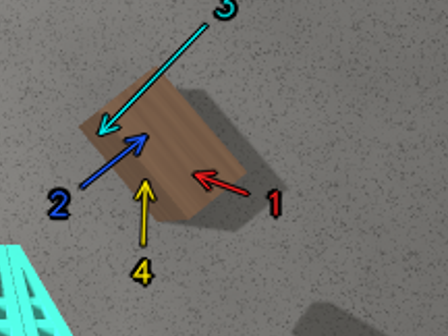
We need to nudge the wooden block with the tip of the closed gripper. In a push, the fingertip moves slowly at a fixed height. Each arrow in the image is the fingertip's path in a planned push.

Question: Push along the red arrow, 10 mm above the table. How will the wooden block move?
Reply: It slides along with almost no turn.
